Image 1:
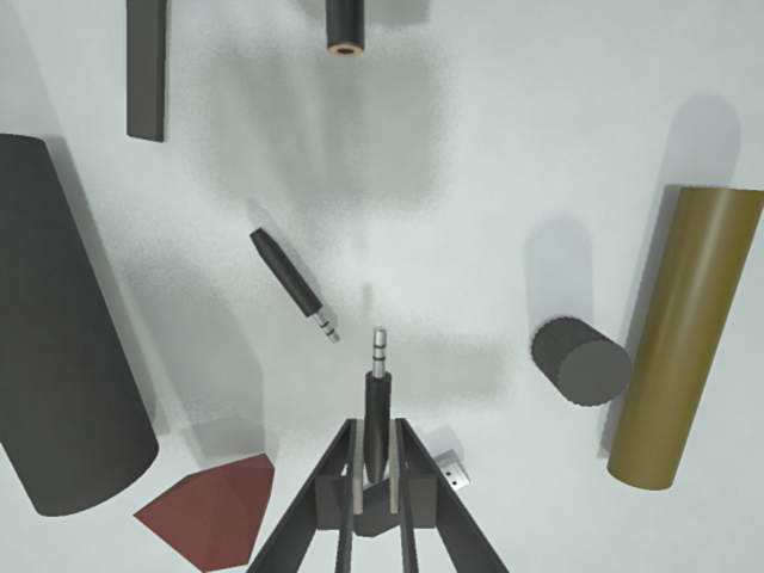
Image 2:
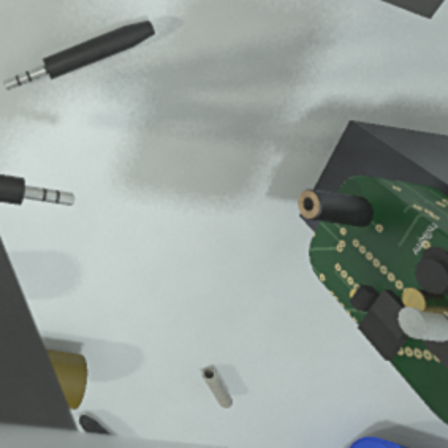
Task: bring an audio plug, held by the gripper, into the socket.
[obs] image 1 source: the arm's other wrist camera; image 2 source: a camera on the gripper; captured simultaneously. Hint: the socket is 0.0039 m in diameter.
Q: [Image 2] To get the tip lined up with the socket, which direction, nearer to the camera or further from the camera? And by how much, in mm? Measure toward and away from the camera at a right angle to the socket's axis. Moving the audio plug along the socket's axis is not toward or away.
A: nearer, 3.5 mm

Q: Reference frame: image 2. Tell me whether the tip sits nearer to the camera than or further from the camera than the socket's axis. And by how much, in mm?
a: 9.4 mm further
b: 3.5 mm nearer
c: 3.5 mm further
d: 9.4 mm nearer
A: c
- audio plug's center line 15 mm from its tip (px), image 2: [18, 190]
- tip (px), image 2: [73, 199]
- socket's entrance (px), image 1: [345, 51]
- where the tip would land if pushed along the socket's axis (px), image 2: [298, 230]
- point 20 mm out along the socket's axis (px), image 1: [347, 149]
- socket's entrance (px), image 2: [308, 204]

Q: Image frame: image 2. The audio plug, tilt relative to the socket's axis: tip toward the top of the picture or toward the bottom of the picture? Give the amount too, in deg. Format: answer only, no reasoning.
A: down, 1.0°
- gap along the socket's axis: 63.5 mm
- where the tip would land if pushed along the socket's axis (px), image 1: [383, 49]
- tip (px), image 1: [380, 327]

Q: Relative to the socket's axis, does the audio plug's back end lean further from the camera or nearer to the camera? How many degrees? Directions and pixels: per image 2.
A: nearer, 0.9°

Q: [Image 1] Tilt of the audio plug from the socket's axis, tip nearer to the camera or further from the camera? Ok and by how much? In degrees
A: further, 0.2°
